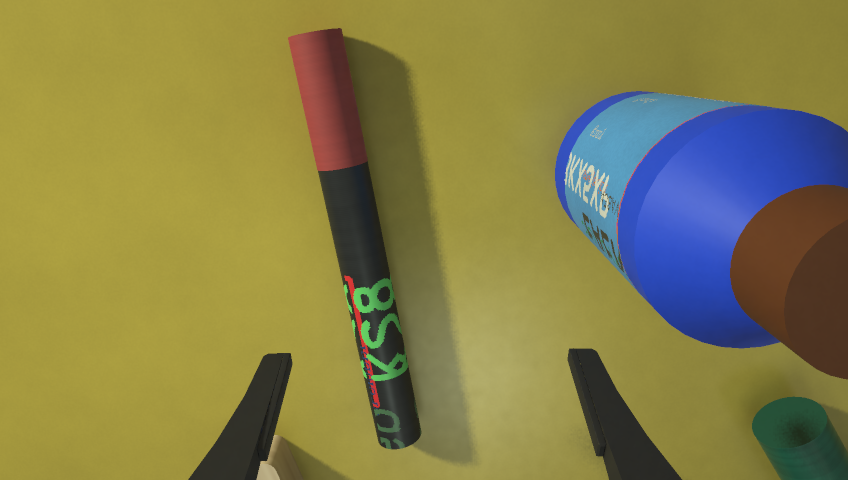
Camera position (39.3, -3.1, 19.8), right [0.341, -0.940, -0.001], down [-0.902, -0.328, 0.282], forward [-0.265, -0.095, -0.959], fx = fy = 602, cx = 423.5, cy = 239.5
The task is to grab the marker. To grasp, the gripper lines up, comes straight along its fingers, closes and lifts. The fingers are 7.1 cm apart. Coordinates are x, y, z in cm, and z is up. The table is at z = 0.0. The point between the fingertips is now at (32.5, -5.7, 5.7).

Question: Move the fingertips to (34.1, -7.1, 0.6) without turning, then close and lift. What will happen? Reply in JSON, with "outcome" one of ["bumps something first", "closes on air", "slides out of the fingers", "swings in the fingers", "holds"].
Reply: {"outcome": "bumps something first"}
